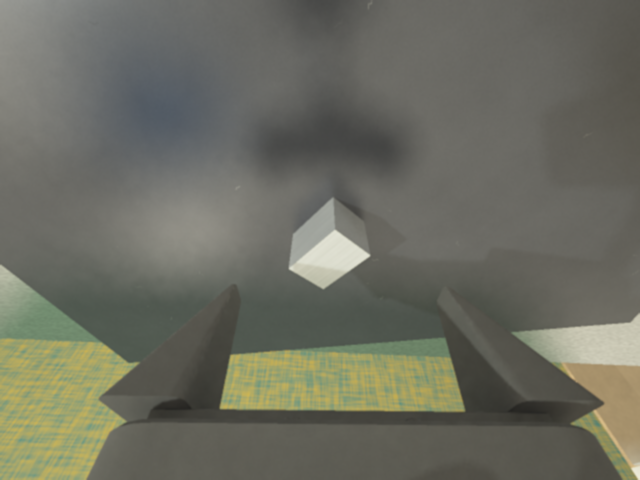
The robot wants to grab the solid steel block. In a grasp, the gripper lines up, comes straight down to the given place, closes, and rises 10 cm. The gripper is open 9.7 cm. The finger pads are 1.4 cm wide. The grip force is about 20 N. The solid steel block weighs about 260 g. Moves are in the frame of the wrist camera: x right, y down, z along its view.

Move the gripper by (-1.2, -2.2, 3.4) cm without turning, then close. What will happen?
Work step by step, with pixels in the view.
Open fingertips: (236, 245) and (396, 247)
Their height above the table: 1.8 cm
Way in: clear.
The fingers overlap it by 1.3 cm from their tips.
Width at the pads: 4.5 cm
Once gripped, the pads press on it head-on.
Weight: about 260 g
Center of mass: (328, 243), 0.1 cm horizontally from the middle of where it's gripped
The pads can hold that.
Answer: It's held firmly, and lifts cleanly.
